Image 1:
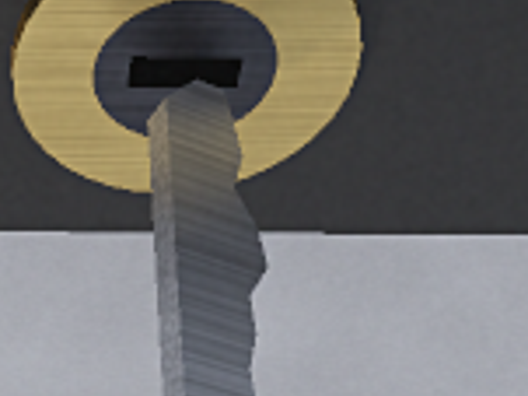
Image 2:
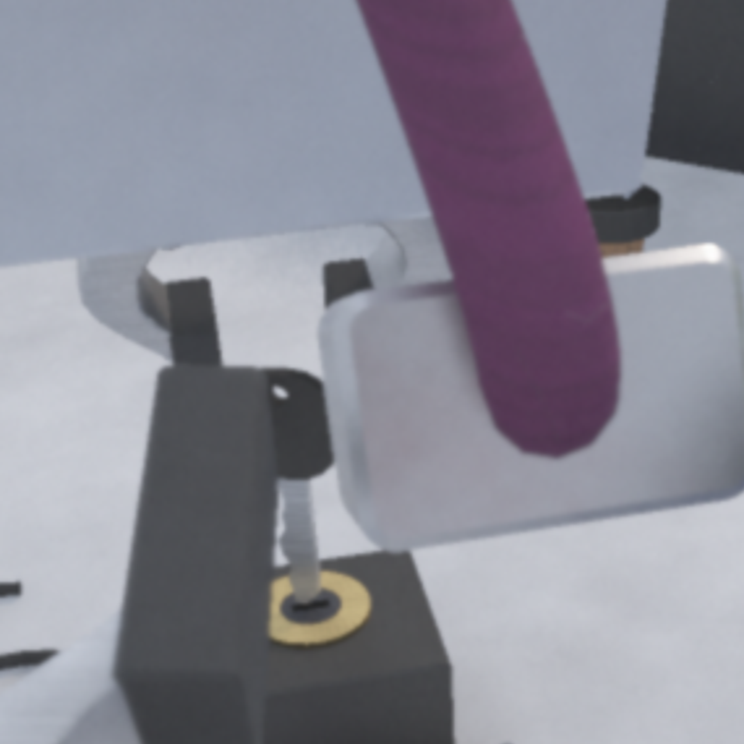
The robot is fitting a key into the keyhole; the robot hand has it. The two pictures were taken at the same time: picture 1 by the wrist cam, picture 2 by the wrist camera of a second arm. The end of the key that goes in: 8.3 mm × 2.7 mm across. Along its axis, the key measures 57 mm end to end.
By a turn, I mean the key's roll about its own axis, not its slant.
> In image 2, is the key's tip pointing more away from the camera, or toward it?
away

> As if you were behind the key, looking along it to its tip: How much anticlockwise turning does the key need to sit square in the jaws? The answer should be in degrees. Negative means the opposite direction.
+24.3
